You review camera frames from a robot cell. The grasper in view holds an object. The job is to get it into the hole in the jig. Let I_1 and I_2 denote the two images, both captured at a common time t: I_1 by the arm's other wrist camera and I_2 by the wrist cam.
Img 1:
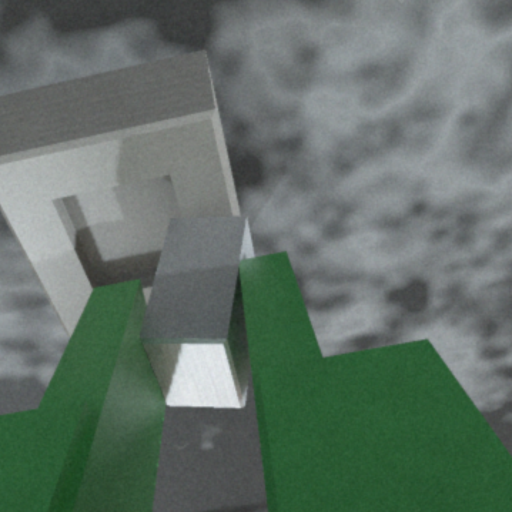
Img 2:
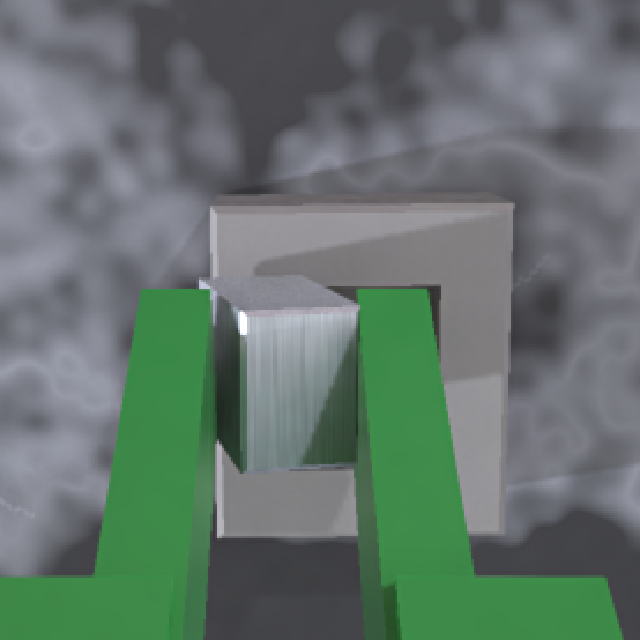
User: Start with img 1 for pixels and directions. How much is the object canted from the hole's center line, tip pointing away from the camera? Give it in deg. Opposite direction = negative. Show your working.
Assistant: If it were straight, the object would be seen about 44° from end-on
It's seen about 47° from end-on
Its back end leans 47 - 44 = 3° farther from the camera, so its tip points closer to the camera
Answer: -3

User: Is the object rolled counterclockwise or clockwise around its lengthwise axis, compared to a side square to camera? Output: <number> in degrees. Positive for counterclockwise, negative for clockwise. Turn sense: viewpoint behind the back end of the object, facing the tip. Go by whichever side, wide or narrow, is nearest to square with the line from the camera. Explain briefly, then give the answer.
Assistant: Across its tip, its midline runs from x=185, y=252 to x=250, y=250
Square to the camera, that would run from x=184, y=245 to x=250, y=257
So it's rolled about 17° counterclockwise
Answer: 17

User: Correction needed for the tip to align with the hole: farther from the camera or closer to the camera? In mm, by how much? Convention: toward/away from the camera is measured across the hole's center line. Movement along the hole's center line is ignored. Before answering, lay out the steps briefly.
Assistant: Img 1: tip at x=217, y=251, hole at x=130, y=240
Img 2: tip at x=250, y=344, hole at x=362, y=379
Let g be the gap along the axis, d the offset away from img 1's camera, and s the offset to the right in img 1
s ≈ 16.8 mm
In img 1 it looks 2.2 mm out along the axis: 0.67 g + 0.74 d - 0.07 s = 2.2
In img 2 it looks -9.1 mm out along the axis: 0.24 g - 0.88 d - 0.42 s = -9.1
Solving: g = 1.9 mm, d = 2.8 mm
Answer: 2.8 mm closer

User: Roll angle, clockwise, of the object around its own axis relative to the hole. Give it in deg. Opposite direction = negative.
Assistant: 1
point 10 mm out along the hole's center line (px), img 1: x=130, y=277
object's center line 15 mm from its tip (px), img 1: x=206, y=310
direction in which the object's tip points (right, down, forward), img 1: [0.15, -0.73, 0.66]
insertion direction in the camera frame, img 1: [-0.08, -0.70, 0.71]
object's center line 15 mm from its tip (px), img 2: x=274, y=366
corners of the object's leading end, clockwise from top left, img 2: x=202, y=282, x=295, y=279, x=295, y=404, x=204, y=410
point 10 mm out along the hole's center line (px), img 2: x=367, y=396
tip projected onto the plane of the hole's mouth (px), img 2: x=250, y=342
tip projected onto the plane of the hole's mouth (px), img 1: x=216, y=245
